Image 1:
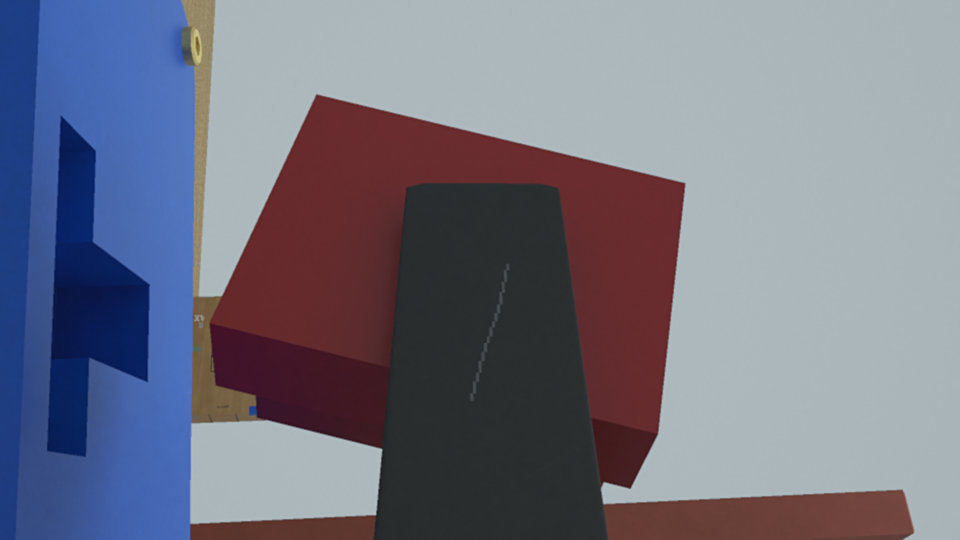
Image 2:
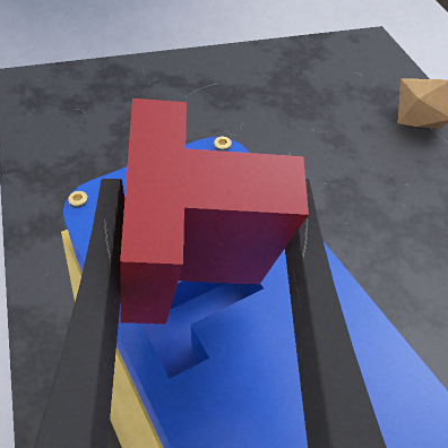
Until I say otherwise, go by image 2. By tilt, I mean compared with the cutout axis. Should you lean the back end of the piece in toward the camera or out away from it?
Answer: away

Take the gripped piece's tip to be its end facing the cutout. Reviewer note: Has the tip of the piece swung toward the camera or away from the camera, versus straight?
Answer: The tip has swung 15° away from the camera.

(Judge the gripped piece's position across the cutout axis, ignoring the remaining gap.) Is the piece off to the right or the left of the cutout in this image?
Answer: The left

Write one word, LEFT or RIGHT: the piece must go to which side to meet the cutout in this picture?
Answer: RIGHT

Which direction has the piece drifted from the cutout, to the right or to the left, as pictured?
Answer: It has drifted to the left.

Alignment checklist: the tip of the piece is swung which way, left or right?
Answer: left

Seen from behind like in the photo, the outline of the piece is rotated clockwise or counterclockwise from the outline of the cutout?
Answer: clockwise
